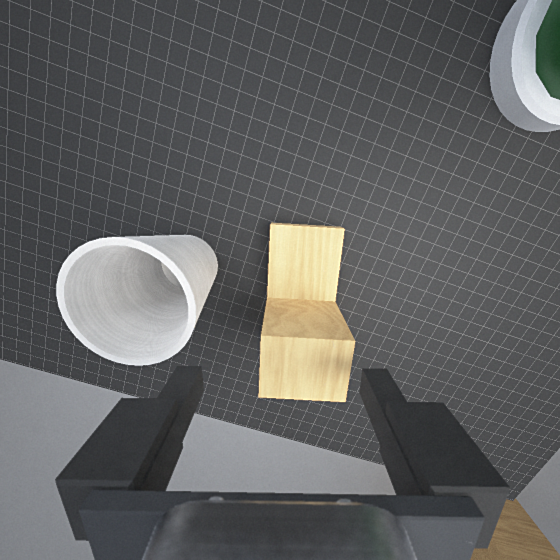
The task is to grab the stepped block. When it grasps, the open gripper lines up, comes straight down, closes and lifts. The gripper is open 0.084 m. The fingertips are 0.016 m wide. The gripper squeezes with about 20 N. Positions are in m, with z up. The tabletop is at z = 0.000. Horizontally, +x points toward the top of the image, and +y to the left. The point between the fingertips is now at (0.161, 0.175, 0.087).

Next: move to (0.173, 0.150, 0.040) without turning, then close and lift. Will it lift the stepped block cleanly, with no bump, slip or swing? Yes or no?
Yes
